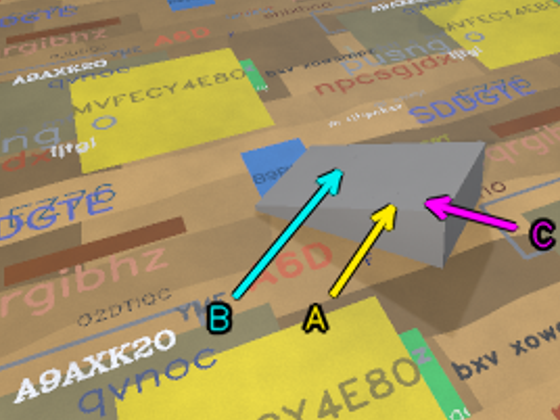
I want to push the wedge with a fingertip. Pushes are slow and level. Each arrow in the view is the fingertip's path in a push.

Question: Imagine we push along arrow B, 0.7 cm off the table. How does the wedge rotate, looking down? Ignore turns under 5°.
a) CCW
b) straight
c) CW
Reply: c
